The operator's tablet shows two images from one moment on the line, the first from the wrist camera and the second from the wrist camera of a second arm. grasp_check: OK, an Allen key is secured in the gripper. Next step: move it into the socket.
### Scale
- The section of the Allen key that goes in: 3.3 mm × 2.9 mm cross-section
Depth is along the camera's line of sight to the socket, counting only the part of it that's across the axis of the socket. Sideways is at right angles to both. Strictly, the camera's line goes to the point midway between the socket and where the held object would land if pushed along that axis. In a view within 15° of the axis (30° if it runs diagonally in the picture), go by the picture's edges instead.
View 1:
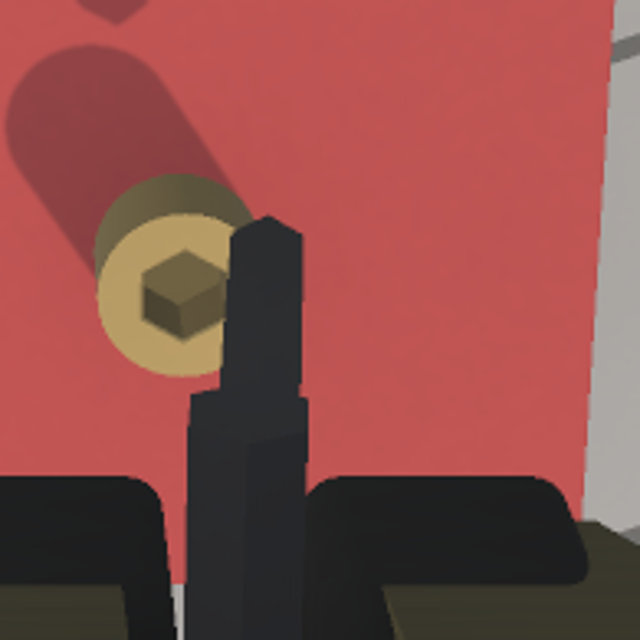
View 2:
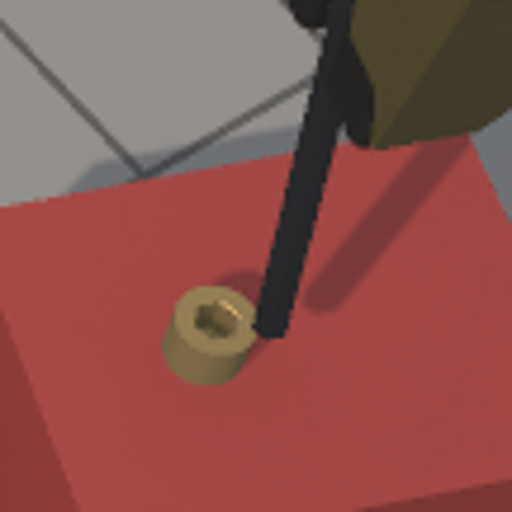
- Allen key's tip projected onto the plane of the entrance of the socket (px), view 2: [262, 343]
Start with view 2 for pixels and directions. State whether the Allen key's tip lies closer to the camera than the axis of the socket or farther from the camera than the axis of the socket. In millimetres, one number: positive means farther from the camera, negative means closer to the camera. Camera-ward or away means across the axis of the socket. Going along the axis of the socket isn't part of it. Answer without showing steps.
-0.5
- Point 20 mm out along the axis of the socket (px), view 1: [217, 510]
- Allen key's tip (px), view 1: [266, 250]
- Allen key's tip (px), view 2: [269, 326]
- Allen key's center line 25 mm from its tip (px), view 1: [251, 572]
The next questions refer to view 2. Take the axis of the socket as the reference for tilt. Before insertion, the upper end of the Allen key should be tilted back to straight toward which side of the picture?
Right
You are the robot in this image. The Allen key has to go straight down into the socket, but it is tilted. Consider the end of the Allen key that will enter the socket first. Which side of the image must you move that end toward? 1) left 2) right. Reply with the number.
1
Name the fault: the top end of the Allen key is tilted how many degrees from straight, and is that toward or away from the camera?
2.2 degrees away from the camera
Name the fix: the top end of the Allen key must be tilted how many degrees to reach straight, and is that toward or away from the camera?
2.2 degrees toward the camera
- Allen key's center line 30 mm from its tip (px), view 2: [329, 91]
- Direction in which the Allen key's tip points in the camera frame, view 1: [0.10, -0.36, 0.93]
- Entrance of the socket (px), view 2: [216, 320]
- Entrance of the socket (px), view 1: [184, 296]
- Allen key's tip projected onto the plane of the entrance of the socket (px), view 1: [261, 228]
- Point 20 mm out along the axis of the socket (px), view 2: [276, 185]
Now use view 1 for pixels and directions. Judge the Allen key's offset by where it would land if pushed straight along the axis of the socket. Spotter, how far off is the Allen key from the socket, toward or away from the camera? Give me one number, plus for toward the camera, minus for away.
+2.3 mm
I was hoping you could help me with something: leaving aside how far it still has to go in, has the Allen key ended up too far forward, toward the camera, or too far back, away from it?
forward
